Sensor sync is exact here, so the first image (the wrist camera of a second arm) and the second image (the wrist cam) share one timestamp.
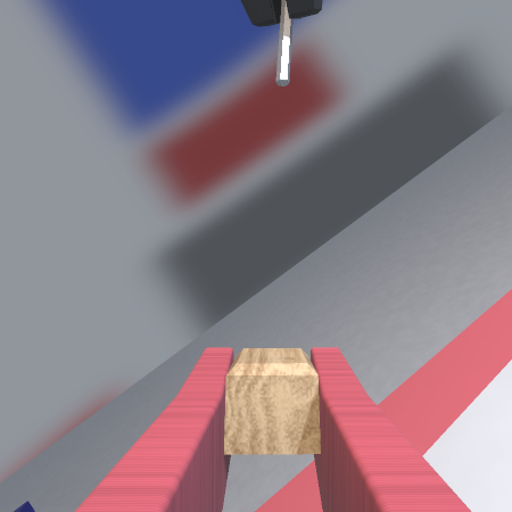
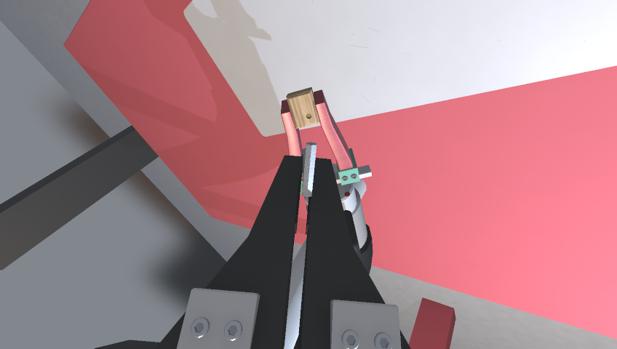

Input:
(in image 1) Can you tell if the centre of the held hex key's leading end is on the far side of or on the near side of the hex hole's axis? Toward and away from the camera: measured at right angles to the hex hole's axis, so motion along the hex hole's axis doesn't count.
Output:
Near side
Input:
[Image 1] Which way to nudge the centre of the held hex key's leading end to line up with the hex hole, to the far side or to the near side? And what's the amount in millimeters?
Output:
1.7 mm to the far side
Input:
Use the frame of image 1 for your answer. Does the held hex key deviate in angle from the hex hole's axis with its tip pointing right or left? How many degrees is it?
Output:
4 degrees left
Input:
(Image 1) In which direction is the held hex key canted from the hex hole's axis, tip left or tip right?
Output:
Left
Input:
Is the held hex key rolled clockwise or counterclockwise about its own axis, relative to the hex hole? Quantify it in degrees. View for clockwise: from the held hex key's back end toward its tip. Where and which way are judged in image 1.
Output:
Hard to tell from this view: probably between 27 degrees clockwise and 13 degrees counterclockwise. A closer look or another angle would help.
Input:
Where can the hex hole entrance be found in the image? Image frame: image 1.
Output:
[285, 358]
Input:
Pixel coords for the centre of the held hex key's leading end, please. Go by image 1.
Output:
[282, 83]
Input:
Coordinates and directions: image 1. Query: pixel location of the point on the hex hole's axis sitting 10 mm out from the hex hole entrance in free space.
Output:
[284, 312]
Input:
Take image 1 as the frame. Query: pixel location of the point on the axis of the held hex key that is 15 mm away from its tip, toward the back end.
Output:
[285, 39]
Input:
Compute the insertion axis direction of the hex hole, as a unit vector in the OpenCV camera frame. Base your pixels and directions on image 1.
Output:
[0.00, 0.96, -0.28]
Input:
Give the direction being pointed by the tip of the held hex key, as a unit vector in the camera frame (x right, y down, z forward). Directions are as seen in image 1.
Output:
[-0.07, 0.94, -0.33]
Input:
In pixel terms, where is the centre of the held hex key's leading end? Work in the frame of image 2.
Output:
[305, 151]
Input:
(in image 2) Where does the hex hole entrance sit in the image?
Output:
[308, 116]
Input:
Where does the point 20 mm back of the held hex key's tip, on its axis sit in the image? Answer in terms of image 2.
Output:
[306, 164]
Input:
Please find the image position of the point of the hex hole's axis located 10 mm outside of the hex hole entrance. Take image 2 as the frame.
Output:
[308, 119]
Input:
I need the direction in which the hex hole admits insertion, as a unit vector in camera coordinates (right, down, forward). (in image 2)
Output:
[0.03, -0.43, 0.90]
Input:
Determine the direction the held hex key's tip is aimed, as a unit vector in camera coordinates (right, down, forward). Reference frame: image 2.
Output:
[-0.02, -0.37, 0.93]
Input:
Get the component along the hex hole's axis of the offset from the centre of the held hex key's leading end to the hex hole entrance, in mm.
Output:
70.0
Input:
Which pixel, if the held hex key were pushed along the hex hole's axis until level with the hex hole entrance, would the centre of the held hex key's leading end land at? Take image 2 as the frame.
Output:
[309, 118]
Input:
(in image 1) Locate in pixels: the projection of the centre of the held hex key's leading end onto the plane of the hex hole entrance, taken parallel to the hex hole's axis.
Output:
[285, 359]
